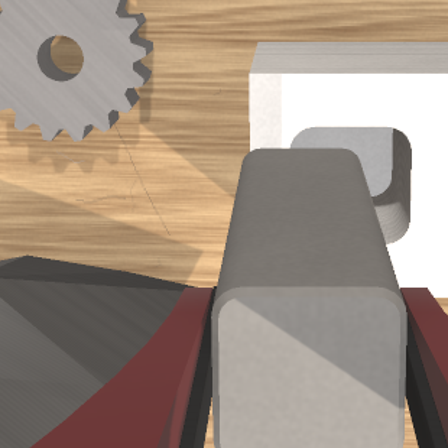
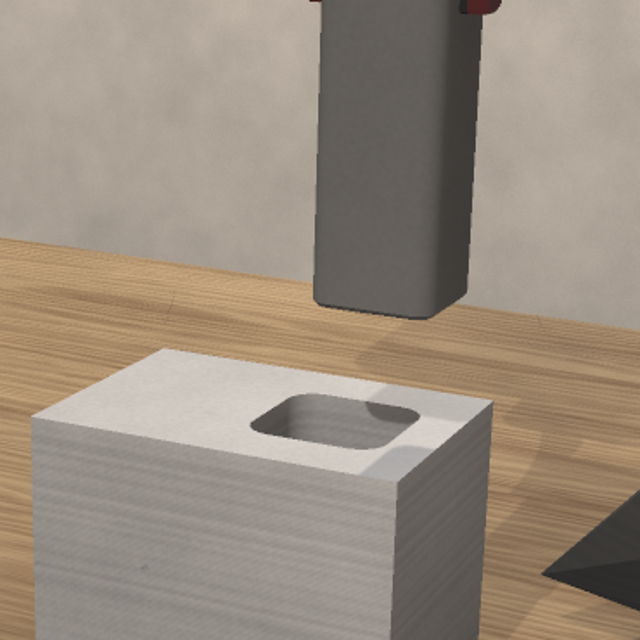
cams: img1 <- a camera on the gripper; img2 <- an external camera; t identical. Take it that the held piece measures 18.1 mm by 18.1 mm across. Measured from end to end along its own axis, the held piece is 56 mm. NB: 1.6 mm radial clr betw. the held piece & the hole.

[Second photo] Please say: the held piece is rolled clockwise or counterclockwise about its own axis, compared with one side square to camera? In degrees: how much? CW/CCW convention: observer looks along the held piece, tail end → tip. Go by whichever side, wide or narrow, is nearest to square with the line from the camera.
21° clockwise
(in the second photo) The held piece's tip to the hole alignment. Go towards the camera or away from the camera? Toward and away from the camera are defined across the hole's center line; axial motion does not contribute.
Away
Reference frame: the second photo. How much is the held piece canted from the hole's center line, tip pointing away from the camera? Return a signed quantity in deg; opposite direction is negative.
0
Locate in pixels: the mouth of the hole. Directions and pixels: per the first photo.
(350, 186)
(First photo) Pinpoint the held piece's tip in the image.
(301, 204)
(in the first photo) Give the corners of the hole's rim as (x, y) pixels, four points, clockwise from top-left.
(289, 126), (412, 126), (409, 244), (289, 244)
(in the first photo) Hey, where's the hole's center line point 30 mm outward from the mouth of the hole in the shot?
(364, 244)
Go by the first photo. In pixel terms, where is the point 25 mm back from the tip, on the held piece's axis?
(303, 262)
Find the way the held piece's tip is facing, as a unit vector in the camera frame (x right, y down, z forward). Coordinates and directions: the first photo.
[0.00, -0.17, 0.99]
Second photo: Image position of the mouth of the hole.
(336, 420)
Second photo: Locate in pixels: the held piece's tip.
(390, 300)
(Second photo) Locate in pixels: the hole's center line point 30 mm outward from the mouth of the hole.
(343, 220)
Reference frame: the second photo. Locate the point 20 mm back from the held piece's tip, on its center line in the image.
(396, 159)
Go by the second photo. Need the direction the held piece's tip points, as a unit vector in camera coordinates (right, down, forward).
[-0.03, 0.95, 0.32]
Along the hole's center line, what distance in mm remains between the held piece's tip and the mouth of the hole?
20 mm
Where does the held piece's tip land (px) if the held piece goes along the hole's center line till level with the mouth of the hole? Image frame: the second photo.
(384, 435)
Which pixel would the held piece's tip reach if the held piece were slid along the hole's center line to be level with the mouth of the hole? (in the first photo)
(299, 170)
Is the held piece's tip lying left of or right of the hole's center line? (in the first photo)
Left
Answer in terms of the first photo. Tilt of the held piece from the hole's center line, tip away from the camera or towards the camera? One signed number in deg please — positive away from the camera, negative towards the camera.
0
